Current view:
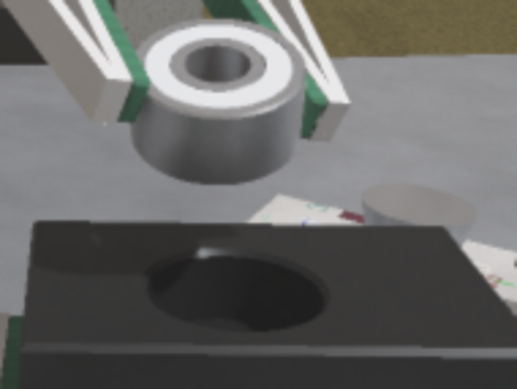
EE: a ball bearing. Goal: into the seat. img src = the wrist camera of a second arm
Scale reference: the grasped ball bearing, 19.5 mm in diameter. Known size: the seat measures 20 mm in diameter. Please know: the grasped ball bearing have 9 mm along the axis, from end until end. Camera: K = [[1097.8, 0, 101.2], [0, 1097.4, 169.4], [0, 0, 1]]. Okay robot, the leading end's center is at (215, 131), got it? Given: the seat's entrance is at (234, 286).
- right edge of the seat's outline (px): (323, 293)
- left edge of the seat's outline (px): (147, 280)
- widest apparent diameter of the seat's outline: 177 px
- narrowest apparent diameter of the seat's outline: 77 px
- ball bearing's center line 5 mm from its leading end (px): (216, 95)
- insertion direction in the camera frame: [-0.02, 0.94, 0.34]
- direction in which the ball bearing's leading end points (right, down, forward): [0.04, 0.77, 0.63]
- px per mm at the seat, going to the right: 8.9
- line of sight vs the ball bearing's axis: 53 degrees
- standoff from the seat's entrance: 16.1 mm
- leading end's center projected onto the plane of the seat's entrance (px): (207, 258)
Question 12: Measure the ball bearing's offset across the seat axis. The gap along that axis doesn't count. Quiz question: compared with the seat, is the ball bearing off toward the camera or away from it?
Away from it
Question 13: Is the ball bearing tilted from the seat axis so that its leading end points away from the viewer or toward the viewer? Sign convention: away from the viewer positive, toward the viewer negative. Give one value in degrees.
20
